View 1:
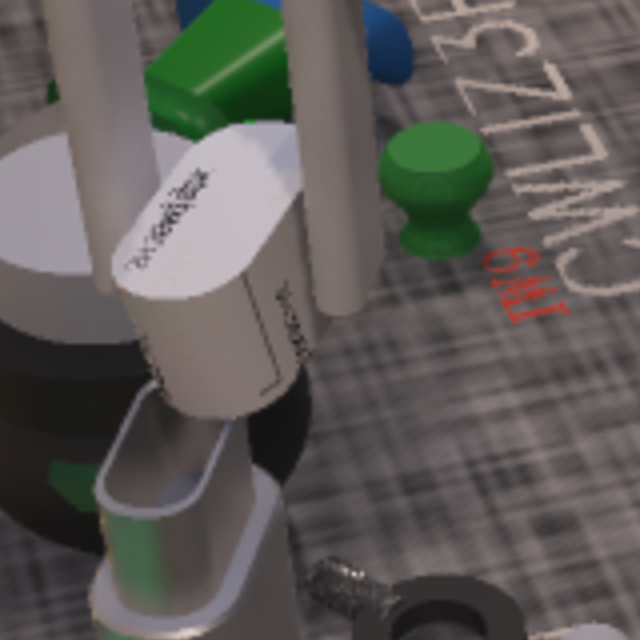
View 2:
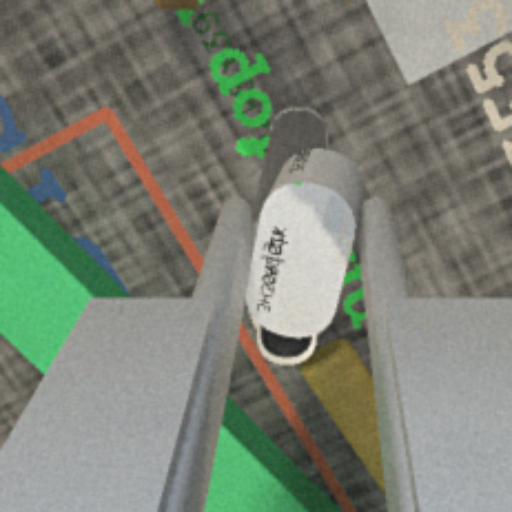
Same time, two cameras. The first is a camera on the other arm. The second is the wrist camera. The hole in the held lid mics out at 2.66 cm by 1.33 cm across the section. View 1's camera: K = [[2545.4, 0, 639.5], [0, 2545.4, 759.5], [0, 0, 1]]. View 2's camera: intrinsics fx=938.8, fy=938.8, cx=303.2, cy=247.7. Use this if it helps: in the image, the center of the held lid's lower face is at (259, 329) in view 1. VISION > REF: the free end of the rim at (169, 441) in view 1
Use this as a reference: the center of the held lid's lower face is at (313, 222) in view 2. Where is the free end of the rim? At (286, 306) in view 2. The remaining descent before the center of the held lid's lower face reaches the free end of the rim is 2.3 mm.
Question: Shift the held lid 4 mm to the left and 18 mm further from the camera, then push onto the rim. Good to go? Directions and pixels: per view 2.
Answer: No. Tilt the held lid's back end 7.7° to the right and 6.1° nearer to the camera, pivoting on its leading end. Twist it 12.4° anticlockwise, as seen from its back end. Then make that move, and guide it straight on.
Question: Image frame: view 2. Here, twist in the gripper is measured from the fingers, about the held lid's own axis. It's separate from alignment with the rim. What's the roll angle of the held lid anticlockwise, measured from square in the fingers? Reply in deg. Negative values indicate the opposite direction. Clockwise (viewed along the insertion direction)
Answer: -12.0
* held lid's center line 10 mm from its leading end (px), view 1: (234, 257)
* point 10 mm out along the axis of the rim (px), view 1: (156, 364)
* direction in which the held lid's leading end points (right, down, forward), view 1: [0.16, 0.64, 0.76]
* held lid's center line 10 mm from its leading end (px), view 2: (305, 246)
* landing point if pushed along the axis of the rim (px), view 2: (313, 218)
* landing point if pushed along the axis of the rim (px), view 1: (262, 346)
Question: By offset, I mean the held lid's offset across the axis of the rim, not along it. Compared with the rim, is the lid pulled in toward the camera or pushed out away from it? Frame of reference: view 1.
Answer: Pushed out
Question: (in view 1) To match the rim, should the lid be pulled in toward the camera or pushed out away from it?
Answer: Pulled in
